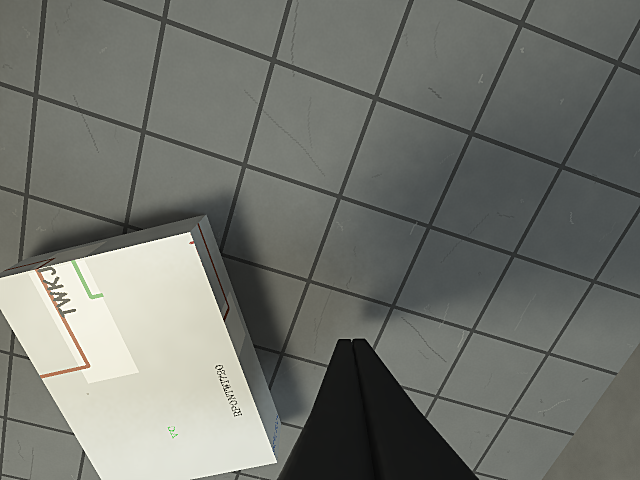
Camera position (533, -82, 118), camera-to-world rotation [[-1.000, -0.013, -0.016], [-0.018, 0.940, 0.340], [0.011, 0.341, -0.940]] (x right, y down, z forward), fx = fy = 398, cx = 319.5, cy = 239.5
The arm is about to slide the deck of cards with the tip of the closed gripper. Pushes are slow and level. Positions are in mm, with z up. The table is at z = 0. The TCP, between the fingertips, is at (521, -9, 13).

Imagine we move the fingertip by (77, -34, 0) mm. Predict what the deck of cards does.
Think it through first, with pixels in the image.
The push goes from (351, 347) to (81, 239).
In the image, it goes mostly left.
The center of mass is at (155, 363). Projected to the push's height, it's at (150, 371).
The push's line passes above the center of mass.
Pushing left, above the center of mass, turns it counterclockwise.
Answer: It slides, and turns counterclockwise by about 35° (seen from above).

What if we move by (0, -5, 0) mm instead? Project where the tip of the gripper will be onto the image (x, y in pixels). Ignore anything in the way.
(352, 333)

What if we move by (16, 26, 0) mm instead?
(299, 414)

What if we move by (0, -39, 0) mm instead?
(357, 229)

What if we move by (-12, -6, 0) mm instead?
(391, 330)
